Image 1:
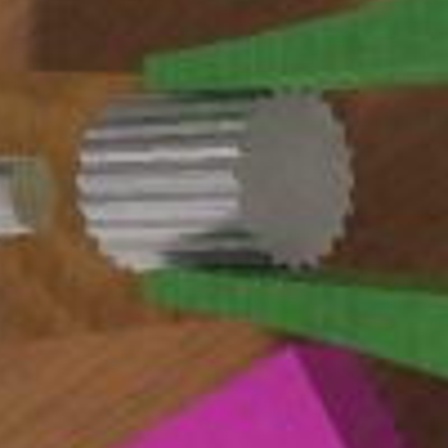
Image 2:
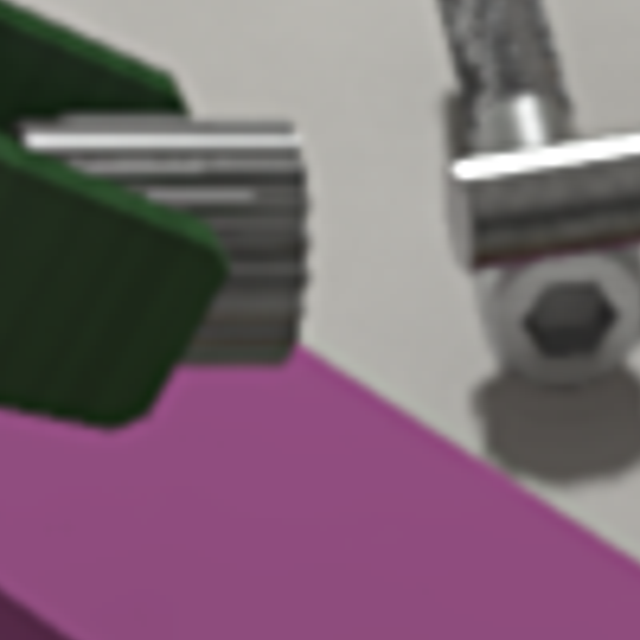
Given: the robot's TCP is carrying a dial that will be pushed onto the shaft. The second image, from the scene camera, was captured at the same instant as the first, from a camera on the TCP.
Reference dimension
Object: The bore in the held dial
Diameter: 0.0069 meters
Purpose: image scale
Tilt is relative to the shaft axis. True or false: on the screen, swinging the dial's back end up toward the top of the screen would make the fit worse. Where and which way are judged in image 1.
False

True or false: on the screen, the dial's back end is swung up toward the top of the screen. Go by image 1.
False

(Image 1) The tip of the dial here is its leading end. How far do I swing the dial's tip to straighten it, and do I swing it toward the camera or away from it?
7.6°, toward the camera

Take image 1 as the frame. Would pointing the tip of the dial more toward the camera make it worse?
No

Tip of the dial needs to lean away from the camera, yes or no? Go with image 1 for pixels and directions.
No
